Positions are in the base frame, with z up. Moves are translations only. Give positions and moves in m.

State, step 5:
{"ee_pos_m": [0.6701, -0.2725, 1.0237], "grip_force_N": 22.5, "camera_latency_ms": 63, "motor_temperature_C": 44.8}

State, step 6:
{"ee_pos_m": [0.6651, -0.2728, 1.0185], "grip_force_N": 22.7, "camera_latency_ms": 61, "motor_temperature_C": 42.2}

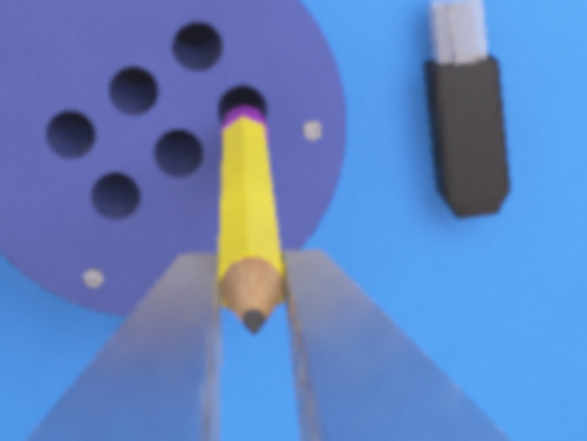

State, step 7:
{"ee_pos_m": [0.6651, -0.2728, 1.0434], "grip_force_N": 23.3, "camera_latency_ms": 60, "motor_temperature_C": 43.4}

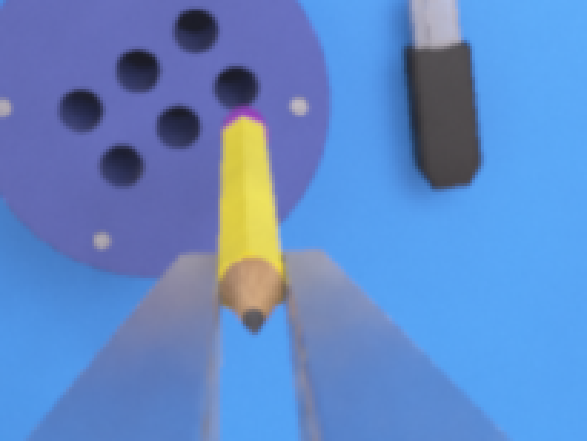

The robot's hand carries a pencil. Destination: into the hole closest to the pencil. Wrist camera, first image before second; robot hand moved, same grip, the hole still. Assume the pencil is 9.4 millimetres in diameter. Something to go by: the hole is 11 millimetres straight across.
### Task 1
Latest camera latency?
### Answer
60 ms
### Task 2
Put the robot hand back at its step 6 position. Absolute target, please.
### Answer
[0.6651, -0.2728, 1.0185]
